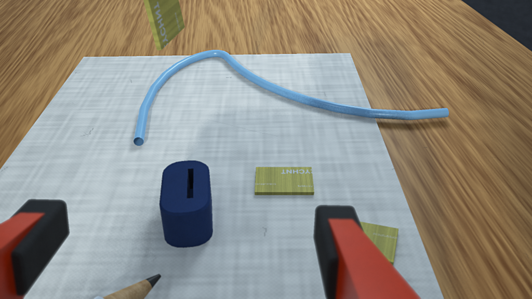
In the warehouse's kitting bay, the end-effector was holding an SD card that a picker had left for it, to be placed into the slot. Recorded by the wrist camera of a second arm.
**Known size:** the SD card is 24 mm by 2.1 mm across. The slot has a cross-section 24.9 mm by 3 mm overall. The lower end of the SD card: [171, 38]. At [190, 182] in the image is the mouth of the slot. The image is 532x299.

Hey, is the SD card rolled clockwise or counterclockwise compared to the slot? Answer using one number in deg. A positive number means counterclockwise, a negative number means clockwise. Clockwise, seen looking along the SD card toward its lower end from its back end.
-22
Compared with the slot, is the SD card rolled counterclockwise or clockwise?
clockwise
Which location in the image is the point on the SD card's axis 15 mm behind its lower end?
[162, 3]
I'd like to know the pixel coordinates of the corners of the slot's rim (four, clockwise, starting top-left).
[187, 168], [193, 168], [193, 197], [186, 198]
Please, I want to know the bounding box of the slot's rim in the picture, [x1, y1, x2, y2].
[186, 168, 193, 198]
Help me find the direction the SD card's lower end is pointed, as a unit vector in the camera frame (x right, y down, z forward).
[0.14, 0.83, 0.54]
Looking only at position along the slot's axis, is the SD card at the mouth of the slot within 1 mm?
no
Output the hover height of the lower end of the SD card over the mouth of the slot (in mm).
74 mm
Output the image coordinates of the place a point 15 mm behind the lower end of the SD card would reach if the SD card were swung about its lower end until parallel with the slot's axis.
[167, 2]
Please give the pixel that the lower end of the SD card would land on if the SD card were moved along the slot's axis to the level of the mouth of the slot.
[187, 182]
